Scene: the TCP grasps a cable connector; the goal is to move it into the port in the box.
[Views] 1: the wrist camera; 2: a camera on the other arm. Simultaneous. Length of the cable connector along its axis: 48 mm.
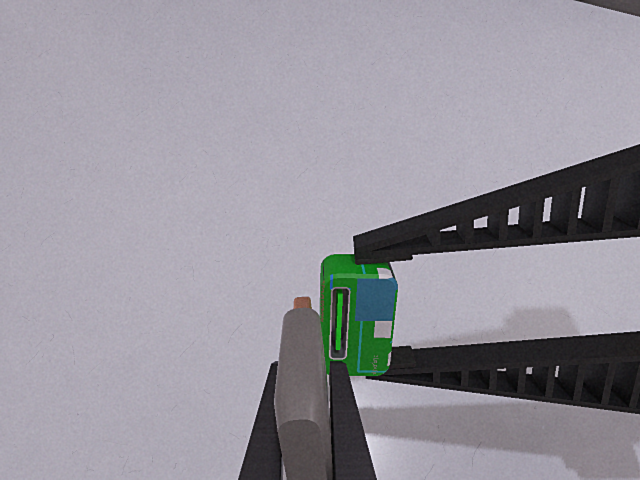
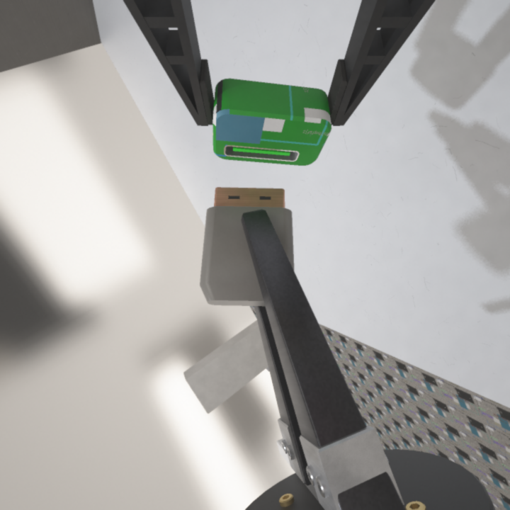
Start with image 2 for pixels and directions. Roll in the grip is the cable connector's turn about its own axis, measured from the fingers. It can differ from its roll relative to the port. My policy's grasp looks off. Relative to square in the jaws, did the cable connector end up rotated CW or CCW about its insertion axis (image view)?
CCW
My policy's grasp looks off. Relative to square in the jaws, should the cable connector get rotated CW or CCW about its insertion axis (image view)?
CW
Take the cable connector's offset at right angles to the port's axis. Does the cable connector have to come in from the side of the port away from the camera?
Yes
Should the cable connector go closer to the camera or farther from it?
Closer
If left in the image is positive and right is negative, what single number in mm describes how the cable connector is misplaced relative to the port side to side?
+5.0 mm
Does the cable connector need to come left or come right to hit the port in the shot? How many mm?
Right, 5.0 mm
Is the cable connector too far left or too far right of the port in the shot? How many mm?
Left, 5.0 mm
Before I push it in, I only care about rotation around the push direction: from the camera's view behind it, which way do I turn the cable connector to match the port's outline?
Clockwise
